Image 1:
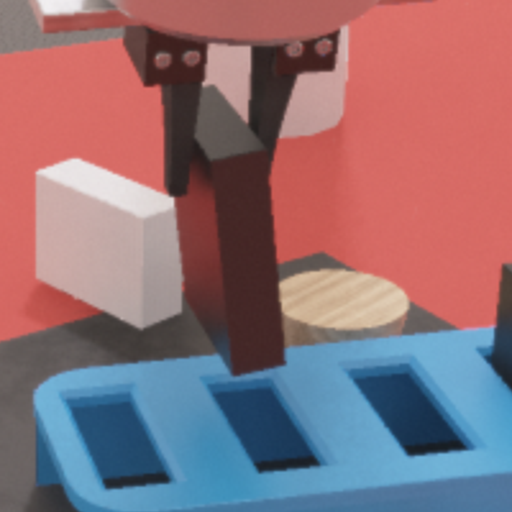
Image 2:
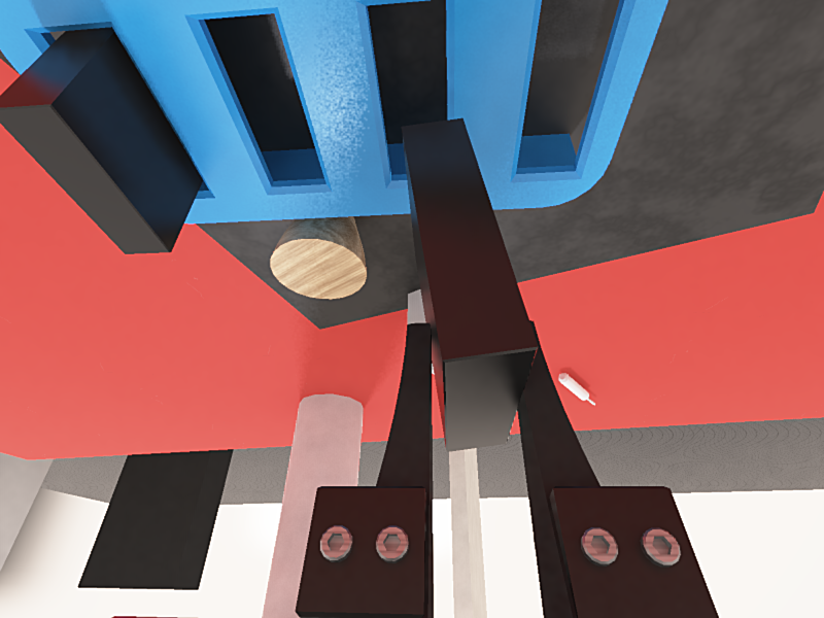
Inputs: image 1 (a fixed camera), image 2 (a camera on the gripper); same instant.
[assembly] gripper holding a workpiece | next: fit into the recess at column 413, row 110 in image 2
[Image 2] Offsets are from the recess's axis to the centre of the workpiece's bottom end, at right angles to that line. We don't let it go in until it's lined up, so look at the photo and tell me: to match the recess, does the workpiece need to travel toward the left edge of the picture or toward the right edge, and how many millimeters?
Toward the left edge, 6.6 mm
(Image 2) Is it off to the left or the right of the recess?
right
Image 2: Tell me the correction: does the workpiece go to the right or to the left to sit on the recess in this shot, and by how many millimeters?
To the left, 6.6 millimeters
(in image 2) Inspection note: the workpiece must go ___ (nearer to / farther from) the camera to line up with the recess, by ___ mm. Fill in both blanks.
Nearer to, 15.9 mm
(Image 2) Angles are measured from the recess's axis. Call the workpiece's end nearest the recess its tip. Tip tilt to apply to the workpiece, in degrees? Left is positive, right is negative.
-8°
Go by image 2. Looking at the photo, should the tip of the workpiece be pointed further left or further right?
It should be pointed further right.
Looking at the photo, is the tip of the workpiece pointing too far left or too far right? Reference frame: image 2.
It's pointing too far left.
